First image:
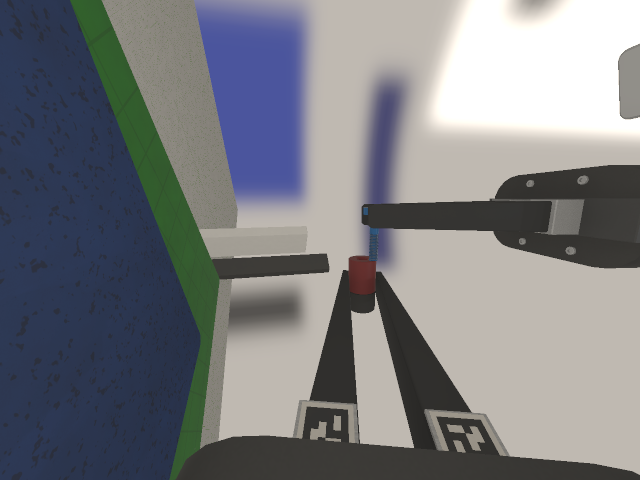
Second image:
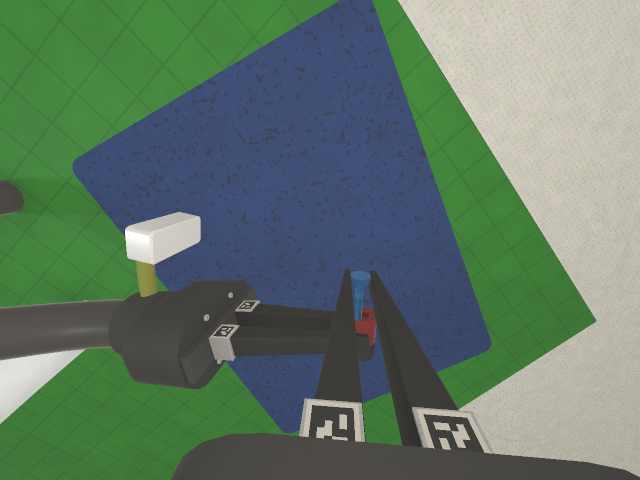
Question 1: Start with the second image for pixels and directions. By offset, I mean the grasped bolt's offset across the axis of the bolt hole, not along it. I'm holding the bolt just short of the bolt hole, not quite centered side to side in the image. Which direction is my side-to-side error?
Leftward.
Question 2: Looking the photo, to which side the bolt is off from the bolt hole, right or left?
Left
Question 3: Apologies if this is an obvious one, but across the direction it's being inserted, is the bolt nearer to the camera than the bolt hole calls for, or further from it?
nearer
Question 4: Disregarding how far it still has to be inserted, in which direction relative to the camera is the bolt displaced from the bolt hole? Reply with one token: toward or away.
toward
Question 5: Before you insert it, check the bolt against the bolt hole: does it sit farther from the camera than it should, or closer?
Closer
